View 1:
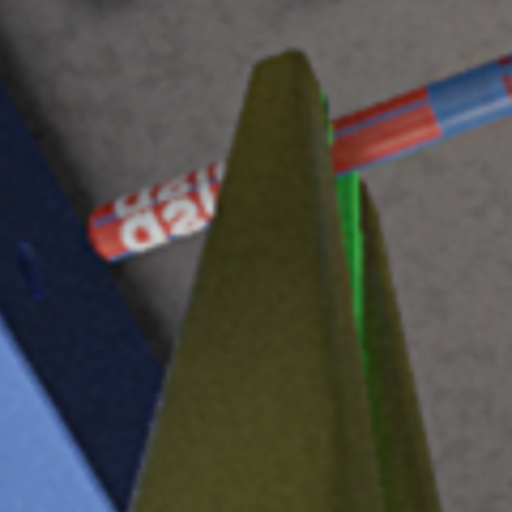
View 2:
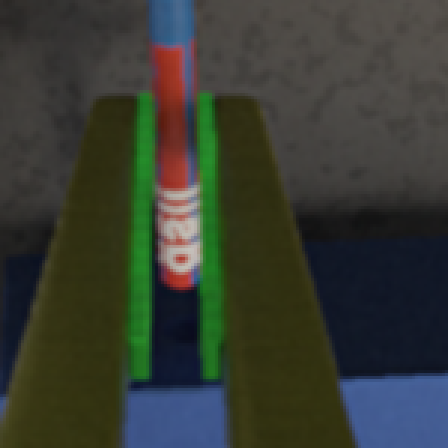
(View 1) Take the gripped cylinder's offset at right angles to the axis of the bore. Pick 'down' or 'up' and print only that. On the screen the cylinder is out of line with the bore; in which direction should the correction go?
down
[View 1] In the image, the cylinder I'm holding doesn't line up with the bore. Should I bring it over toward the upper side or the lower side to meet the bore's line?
lower
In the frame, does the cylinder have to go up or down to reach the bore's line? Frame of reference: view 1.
It has to go down in the frame.
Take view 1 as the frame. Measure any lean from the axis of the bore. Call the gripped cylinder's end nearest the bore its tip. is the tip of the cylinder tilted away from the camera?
yes
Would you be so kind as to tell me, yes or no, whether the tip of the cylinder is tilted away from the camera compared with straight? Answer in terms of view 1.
Yes
